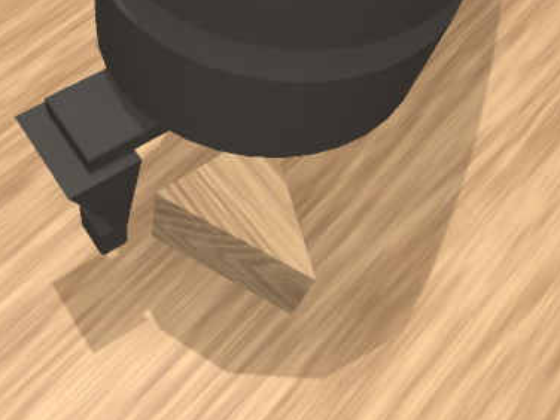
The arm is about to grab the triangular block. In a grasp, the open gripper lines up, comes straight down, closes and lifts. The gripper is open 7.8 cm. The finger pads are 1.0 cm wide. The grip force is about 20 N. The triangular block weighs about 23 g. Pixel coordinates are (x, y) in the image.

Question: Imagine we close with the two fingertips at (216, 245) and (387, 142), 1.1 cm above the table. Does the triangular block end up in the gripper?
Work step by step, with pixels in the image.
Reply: Way in: a finger hits the triangular block at (232, 235).
Answer: No
